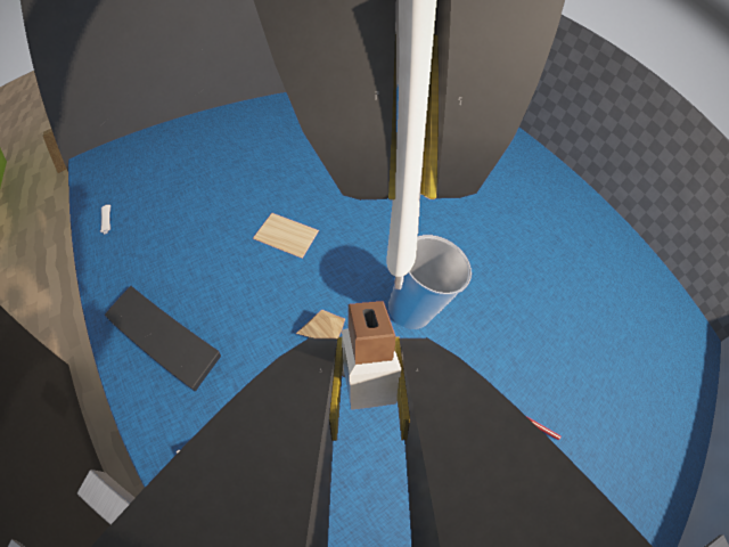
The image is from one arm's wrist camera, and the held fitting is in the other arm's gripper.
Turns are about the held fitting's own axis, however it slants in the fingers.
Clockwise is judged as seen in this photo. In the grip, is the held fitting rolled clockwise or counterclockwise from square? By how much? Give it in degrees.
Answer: 21° clockwise

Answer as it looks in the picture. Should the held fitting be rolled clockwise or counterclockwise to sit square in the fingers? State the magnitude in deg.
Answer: 21° counterclockwise

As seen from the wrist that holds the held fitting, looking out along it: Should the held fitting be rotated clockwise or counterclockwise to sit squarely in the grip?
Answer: counterclockwise
